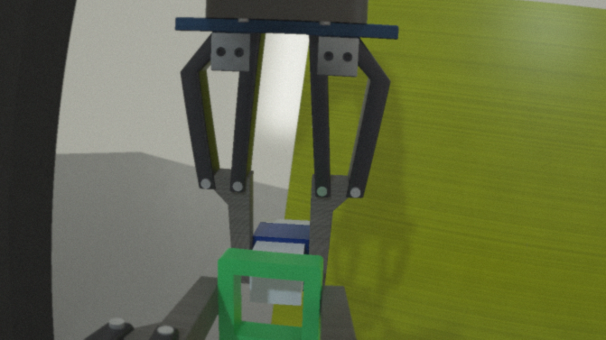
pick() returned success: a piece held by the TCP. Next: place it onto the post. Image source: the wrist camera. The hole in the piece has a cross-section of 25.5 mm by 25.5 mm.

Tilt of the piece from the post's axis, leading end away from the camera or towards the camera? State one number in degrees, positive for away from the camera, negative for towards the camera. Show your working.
Leading end at [273, 296]
10 mm back along its center line: [268, 306]
If it were straight, that would be at [270, 306]
The difference has a component of 0.8 px away from the camera
At about 2.37 px/mm, that's 0.8 / 2.37 = 0.3 mm
Its tail end leans asin(0.3 / 10) = 2° that way, so its leading end points towards the camera
Final answer: -2
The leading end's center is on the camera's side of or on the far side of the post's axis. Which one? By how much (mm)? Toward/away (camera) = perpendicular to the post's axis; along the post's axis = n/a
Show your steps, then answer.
Leading end at [273, 296], post at [275, 280]
Gap along the axis ≈ 31.1 mm
Pushed straight on, it lands at [280, 269]
Its miss has a component of 12.0 px towards the camera
Scale that way ≈ 2.01 px/mm
Offset = 12.0 / 2.01 = 6.0 mm
Final answer: camera's side, 6.0 mm
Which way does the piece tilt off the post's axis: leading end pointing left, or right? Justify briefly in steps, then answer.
Leading end at [273, 296]
10 mm back along its center line: [268, 306]
If it were straight, that would be at [270, 306]
The difference has a component of 1.5 px left
At about 2.72 px/mm, that's 1.5 / 2.72 = 0.6 mm
Its tail end leans asin(0.6 / 10) = 3° that way, so its leading end points right
Final answer: right
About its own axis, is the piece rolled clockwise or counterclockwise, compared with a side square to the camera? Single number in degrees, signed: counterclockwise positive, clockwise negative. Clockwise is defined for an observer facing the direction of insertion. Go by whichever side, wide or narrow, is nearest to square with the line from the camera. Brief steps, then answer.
Across its leading end, its midline runs from [226, 290] to [321, 300]
Square to the camera, that would run from [228, 277] to [318, 313]
So it's rolled about 19° counterclockwise
Final answer: 19
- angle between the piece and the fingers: 4°
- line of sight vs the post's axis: 22°
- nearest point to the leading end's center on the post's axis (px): [267, 308]
